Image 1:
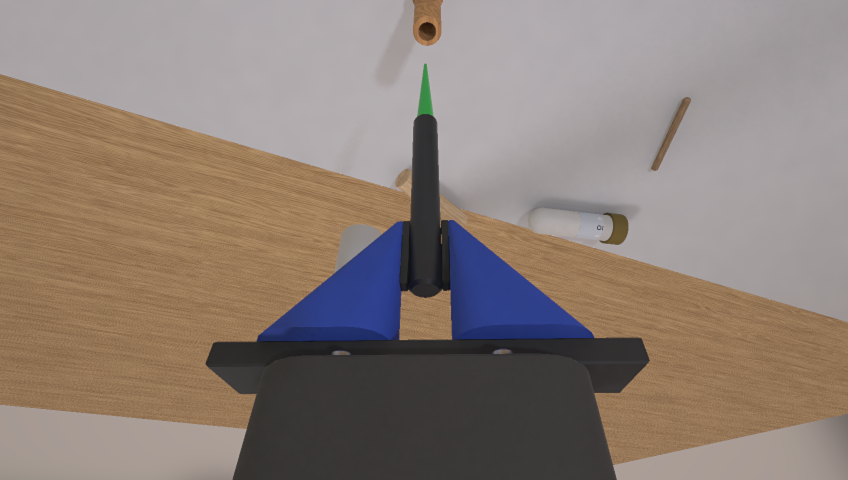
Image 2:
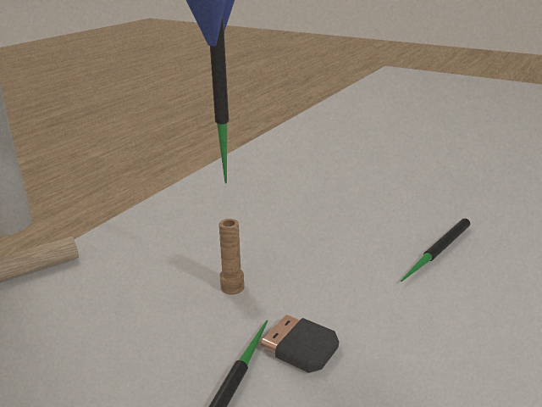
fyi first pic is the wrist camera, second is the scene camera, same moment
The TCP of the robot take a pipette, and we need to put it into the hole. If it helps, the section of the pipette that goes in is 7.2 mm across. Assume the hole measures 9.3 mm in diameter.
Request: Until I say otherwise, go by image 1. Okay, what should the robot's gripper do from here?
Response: It's lined up and straight, so push it straight in.
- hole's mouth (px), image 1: (427, 31)
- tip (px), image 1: (425, 64)
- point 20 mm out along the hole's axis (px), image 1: (426, 50)
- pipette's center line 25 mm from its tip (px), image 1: (425, 94)
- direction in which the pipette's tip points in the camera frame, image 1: [0.00, -0.78, 0.62]
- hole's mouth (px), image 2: (228, 223)
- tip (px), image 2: (225, 183)
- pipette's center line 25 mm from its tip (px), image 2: (223, 150)
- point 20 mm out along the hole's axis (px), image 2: (227, 199)
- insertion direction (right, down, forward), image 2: [0.01, 0.88, 0.48]
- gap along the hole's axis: 32.6 mm
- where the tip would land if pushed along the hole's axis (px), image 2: (228, 222)
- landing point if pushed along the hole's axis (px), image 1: (426, 32)
